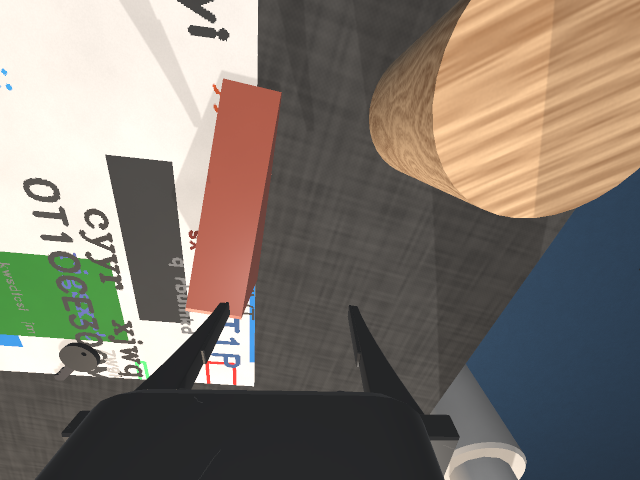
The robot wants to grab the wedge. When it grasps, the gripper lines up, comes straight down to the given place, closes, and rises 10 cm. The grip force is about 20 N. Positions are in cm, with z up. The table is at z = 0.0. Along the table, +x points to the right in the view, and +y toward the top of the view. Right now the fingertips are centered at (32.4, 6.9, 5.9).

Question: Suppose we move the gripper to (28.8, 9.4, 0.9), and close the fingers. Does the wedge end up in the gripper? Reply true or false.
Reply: true
